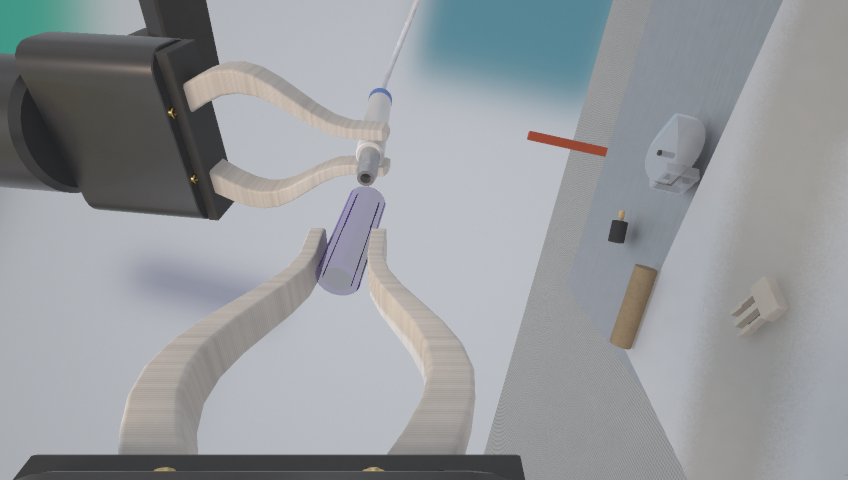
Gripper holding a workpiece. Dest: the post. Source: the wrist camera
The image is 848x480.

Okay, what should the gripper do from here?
Swing the workpiece's back end 7 degrees to the right and 3 degrees nearer to the camera, pivoting on its leading end. Move the workpiece 0.002 m to the left and 0.001 m nearer to the camera. Then push it straight on.
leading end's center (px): (367, 201)
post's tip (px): (365, 178)
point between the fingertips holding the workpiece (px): (349, 238)
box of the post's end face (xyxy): [357, 170, 374, 186]
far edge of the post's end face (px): (364, 185)
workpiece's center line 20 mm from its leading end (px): (355, 232)
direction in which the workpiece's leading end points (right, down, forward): [0.12, -0.63, 0.77]
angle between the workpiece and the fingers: 10 degrees
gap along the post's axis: 0.017 m
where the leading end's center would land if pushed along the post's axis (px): (370, 180)
